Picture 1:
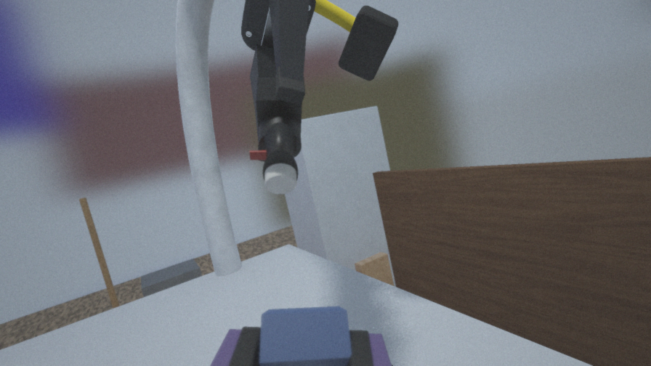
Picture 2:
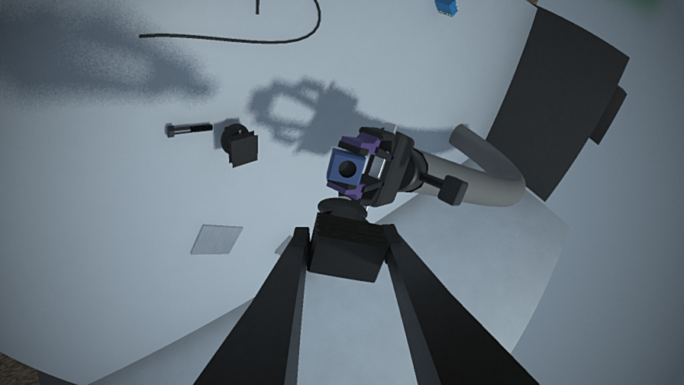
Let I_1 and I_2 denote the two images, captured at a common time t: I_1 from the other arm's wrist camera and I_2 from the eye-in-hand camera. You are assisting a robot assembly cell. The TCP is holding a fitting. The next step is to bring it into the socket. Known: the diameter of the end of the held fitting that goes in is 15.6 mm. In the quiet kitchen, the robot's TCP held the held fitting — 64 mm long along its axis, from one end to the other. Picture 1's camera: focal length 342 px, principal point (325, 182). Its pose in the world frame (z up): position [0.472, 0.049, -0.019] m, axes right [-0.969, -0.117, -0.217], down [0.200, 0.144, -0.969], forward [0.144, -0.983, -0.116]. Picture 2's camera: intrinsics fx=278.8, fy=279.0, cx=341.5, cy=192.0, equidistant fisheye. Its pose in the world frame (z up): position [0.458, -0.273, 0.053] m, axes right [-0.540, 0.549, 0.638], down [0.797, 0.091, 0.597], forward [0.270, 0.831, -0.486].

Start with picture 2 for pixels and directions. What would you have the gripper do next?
Move the fitting 11 mm to the right and 5 mm toward the viewer. Then push it straight in.
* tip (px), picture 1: (280, 185)
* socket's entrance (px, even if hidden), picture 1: (304, 318)
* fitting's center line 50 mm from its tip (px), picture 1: (279, 117)
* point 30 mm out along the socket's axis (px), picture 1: (301, 243)
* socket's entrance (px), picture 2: (347, 169)
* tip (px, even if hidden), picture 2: (342, 206)
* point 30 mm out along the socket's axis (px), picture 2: (350, 179)
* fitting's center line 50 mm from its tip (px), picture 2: (346, 245)
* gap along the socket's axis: 66 mm
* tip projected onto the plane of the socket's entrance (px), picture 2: (337, 176)
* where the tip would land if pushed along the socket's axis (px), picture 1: (279, 325)

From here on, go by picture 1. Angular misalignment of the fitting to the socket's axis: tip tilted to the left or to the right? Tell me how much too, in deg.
right, 1 deg

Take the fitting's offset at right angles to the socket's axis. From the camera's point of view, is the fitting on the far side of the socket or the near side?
The far side

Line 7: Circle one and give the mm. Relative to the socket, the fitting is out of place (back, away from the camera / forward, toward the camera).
Back, away from the camera, 7 mm
